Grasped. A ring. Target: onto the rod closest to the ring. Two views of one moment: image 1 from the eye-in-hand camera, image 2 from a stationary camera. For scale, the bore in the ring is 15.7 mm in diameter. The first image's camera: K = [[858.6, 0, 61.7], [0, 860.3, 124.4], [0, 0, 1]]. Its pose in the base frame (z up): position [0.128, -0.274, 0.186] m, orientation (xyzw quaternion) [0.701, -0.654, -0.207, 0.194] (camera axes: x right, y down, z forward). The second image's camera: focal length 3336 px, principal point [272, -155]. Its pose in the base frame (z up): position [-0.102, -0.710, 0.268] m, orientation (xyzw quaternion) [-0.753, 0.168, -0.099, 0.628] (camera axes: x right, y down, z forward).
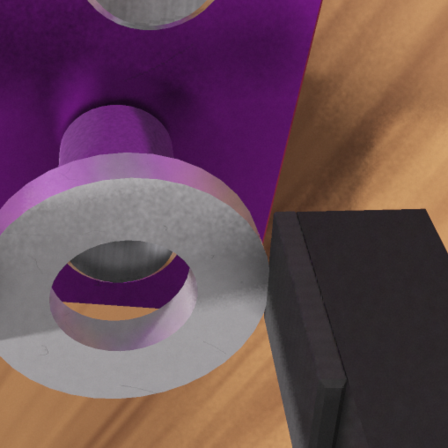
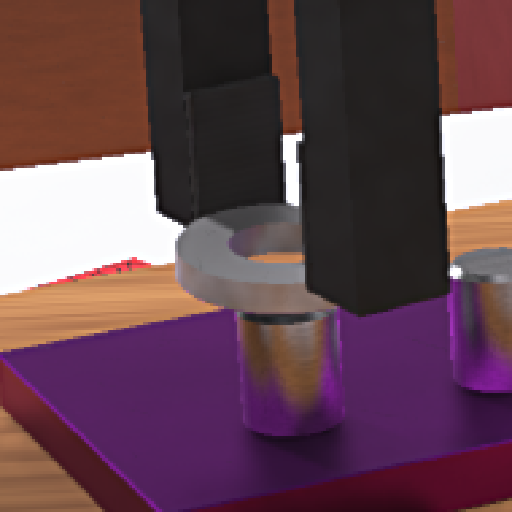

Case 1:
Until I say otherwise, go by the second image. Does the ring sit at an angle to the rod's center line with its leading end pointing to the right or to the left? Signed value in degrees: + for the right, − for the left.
-3
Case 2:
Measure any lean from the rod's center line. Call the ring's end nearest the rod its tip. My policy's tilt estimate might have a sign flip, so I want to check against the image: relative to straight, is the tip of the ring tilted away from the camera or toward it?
The tip is tilted away from the camera.
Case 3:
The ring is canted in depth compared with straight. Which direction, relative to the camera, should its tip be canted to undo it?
Toward the camera
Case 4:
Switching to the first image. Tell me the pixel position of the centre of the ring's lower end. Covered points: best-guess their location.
[119, 268]
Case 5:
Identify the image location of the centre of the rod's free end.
[118, 240]
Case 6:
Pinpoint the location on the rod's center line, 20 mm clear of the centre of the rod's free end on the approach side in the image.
[122, 379]
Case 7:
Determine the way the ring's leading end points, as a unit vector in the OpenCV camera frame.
[-0.04, -0.53, 0.85]
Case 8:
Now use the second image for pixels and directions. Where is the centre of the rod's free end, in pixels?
[286, 301]
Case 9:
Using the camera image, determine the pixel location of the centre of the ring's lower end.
[282, 273]
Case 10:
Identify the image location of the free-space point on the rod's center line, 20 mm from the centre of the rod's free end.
[277, 167]
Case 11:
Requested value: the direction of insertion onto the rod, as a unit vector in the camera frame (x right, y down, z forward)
[0.06, 0.98, 0.19]
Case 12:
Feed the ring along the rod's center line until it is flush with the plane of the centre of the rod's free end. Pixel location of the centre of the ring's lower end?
[284, 302]
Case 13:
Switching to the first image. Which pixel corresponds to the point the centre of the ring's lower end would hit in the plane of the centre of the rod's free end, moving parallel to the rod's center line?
[118, 242]
